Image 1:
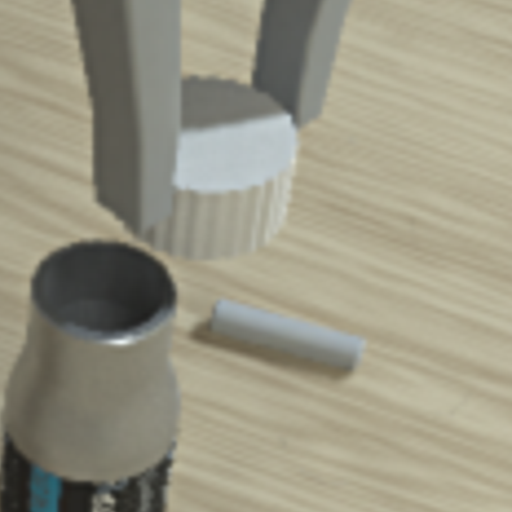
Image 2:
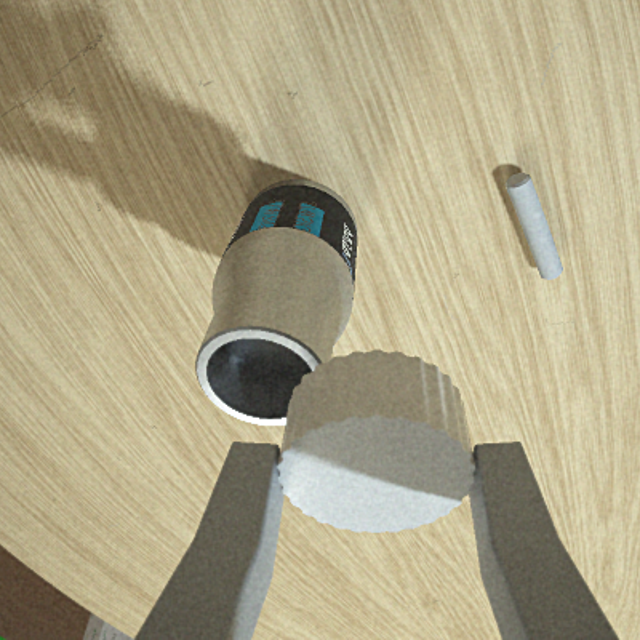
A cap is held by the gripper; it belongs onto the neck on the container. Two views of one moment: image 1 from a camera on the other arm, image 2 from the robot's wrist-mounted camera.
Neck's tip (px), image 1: [104, 288]
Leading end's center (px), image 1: [198, 201]
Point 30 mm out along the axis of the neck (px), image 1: [119, 145]
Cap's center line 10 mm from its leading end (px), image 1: [204, 153]
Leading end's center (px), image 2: [376, 417]
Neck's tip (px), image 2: [260, 381]
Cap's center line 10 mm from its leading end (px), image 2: [376, 462]
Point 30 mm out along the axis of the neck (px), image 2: [228, 519]
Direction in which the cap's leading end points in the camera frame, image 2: [0.00, -0.48, 0.88]
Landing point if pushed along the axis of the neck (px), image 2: [376, 387]
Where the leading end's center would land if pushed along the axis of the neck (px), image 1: [193, 234]
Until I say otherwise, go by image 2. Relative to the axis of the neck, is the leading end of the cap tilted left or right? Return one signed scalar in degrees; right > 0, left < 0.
0.1
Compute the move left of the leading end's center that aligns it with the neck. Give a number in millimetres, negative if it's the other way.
21.2
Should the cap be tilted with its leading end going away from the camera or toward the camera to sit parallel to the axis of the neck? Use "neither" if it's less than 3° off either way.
neither
